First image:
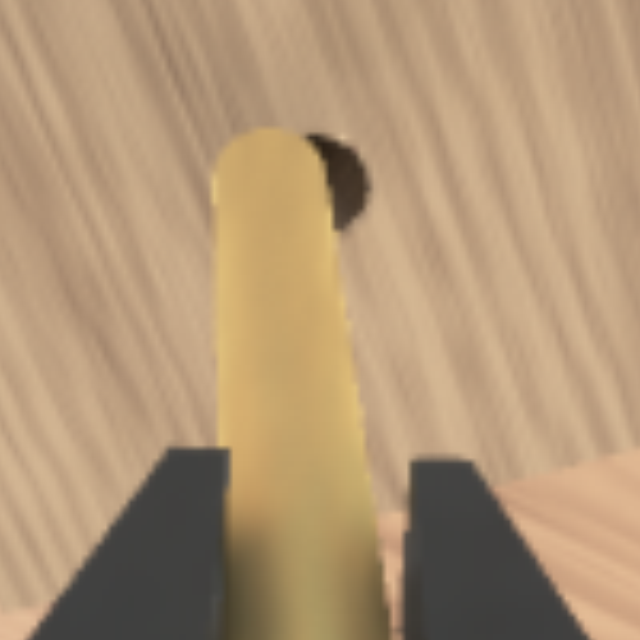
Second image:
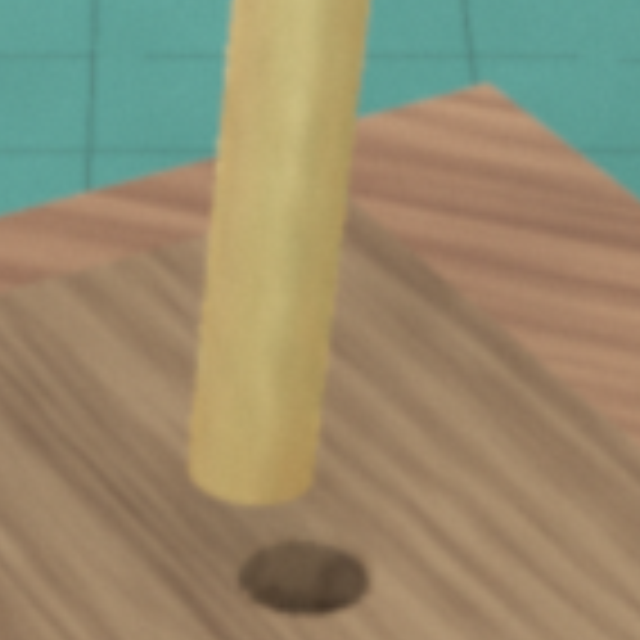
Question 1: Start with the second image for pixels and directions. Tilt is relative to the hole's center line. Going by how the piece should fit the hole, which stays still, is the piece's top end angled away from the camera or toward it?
The top end is angled 3 degrees away from the camera.
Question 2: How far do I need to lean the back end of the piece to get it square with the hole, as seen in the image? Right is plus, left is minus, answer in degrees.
-3°
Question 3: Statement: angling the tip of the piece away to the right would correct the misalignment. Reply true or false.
true
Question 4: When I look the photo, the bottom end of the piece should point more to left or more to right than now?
right
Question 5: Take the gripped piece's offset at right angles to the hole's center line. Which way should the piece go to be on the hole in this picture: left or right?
right
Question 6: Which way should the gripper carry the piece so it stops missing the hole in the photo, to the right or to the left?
It should carry it to the right.
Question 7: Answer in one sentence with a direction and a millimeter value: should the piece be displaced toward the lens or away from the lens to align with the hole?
It should be displaced 3.3 mm toward the lens.
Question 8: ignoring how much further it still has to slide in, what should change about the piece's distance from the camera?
make it closer
